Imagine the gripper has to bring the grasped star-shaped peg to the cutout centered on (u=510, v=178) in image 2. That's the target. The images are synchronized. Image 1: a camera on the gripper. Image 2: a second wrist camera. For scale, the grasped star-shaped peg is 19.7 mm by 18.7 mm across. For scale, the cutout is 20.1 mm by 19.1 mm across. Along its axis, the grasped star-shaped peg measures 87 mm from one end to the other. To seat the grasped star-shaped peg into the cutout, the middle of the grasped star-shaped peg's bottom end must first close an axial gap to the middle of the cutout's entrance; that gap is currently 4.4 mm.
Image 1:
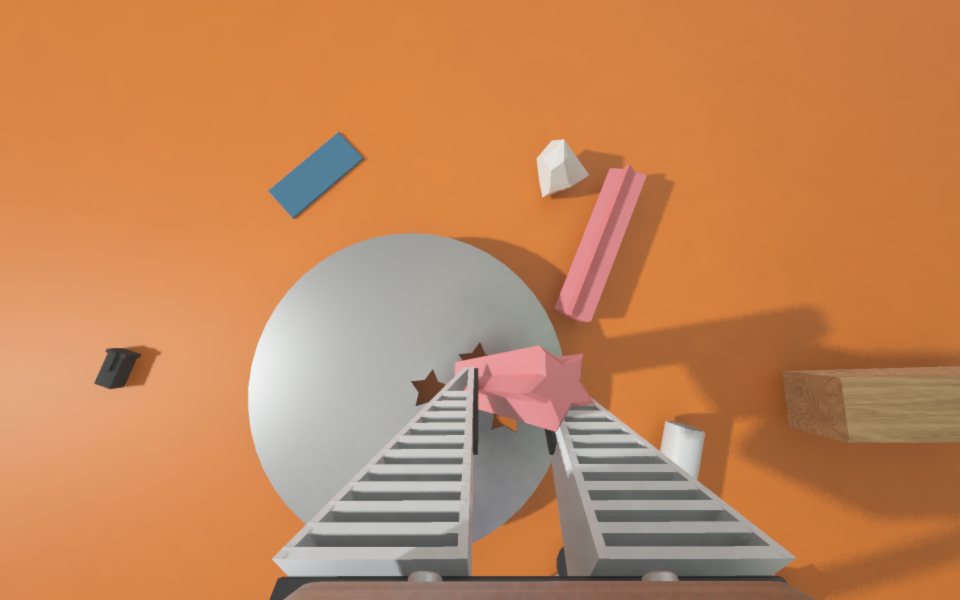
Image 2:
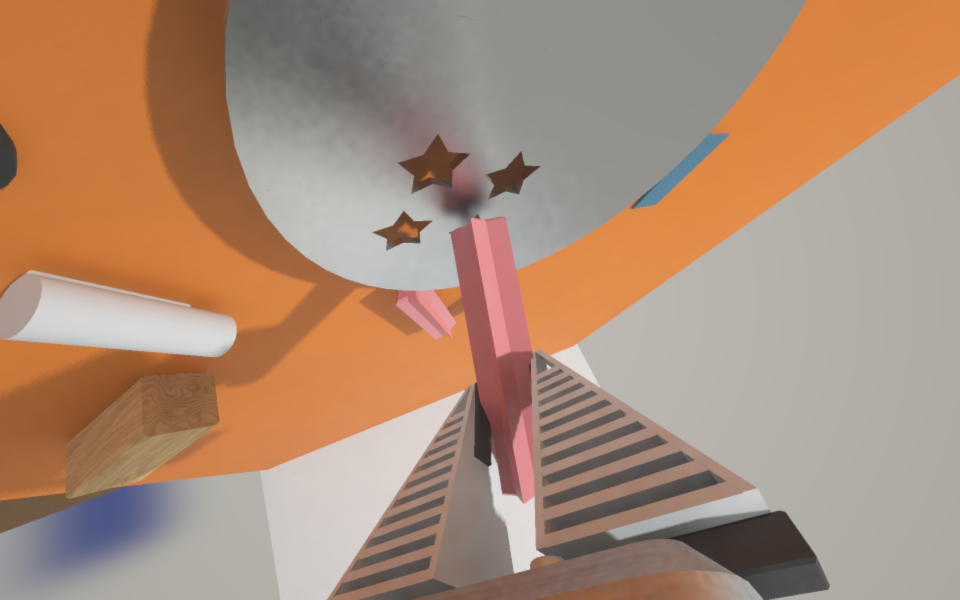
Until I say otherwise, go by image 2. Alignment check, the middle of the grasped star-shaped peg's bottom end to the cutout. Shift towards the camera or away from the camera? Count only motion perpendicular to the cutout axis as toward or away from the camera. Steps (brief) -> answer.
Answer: Image 2: tip at [479, 224], cutout at [510, 178]
Image 1: tip at [464, 381], cutout at [430, 390]
Let g be the gap along the axis, d the offset away from image 2's camera, and s the offset to the right in image 2
s ≈ -16.0 mm
In image 2 it looks 7.2 mm out along the axis: 0.82 g + 0.57 d + 0.05 s = 7.2
In image 1 it looks -13.7 mm out along the axis: 0.21 g - 0.83 d + 0.51 s = -13.7
Solving: g = 4.4 mm, d = 7.8 mm
So: Towards
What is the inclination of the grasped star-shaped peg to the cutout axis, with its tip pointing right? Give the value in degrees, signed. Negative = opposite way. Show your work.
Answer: Tip at [479, 224]
50 mm back along its center line: [506, 370]
If it were straight, that would be at [545, 359]
The difference has a component of 43.4 px left
At about 3.2 px/mm, that's 43.4 / 3.2 = 13.6 mm
Its rear end leans asin(13.6 / 50) = 16° that way, so its tip points right
So: 16
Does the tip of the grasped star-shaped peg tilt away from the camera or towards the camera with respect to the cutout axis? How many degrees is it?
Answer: Towards, 10°
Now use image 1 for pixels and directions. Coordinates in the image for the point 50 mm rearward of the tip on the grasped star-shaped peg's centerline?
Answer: [502, 383]
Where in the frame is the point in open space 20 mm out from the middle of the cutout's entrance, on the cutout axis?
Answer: [423, 398]
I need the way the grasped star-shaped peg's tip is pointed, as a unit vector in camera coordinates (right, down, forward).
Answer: [-0.30, 0.22, 0.93]
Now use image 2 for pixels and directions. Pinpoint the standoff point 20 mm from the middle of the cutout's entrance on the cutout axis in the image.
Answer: [538, 228]
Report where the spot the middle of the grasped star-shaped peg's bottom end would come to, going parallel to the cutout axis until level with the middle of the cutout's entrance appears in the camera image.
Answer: [474, 214]
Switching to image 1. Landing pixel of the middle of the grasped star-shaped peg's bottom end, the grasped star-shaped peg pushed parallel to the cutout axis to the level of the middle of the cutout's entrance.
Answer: [465, 380]
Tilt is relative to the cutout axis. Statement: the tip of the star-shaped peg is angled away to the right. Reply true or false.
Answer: false
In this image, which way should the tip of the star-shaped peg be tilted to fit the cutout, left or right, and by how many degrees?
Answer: Right, 17 degrees
